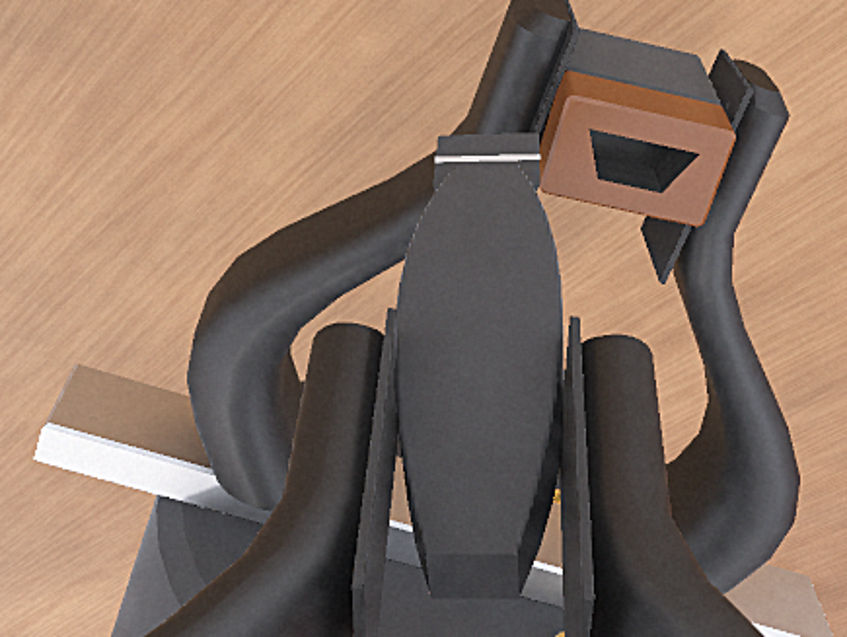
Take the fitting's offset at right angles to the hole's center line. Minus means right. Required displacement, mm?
-15.6 mm

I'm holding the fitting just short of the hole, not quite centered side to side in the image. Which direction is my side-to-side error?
Leftward.

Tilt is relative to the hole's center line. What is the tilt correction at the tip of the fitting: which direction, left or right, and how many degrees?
Left, 4°

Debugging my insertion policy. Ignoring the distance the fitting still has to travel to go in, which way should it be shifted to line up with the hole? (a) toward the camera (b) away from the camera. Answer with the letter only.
b

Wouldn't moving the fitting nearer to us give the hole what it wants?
No

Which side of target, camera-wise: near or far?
Near.

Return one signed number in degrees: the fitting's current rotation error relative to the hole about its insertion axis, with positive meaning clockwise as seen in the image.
-17

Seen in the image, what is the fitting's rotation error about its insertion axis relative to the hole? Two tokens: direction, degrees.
anticlockwise 17

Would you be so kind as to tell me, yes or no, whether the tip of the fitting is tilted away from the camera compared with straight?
No

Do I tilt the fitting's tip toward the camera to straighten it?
No.

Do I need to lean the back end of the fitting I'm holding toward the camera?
Yes.
